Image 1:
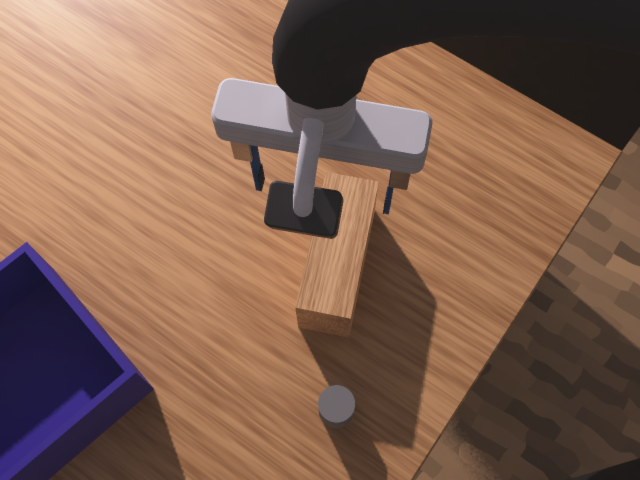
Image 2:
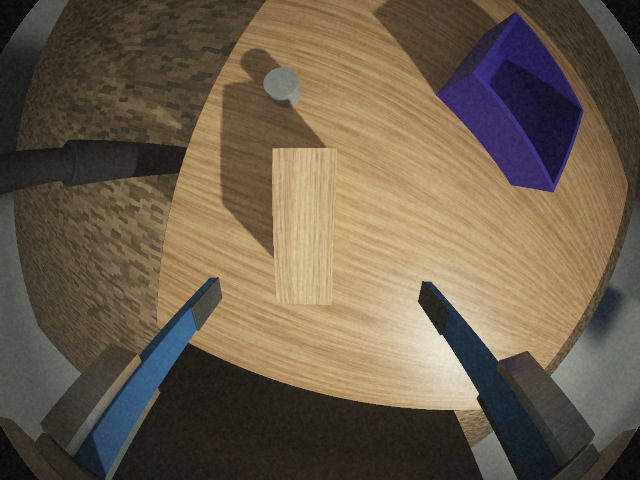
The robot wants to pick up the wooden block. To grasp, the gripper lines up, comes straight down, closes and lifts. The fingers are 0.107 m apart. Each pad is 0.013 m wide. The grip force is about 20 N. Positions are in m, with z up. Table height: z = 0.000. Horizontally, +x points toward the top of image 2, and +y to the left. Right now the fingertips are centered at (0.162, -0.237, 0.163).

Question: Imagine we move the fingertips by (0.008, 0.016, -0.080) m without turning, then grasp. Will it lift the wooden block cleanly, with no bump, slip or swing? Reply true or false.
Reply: false

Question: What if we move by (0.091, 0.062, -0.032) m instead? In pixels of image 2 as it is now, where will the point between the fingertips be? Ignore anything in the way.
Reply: (219, 125)

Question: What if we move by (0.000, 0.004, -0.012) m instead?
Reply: (313, 282)

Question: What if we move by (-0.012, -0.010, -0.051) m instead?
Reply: (335, 273)

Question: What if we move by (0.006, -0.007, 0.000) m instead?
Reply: (334, 282)
